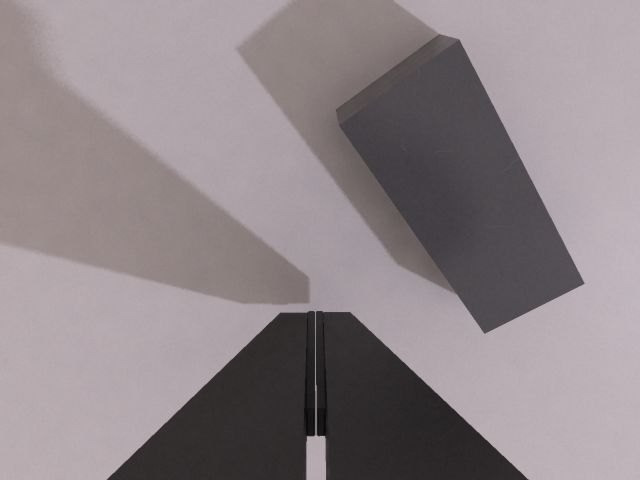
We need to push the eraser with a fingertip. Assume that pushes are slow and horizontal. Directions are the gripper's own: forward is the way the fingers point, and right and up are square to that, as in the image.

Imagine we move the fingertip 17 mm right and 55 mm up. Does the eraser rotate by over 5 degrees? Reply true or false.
true

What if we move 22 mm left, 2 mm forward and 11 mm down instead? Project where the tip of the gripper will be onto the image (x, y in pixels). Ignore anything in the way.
(224, 351)

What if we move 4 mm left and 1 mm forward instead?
(296, 321)

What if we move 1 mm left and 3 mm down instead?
(309, 333)
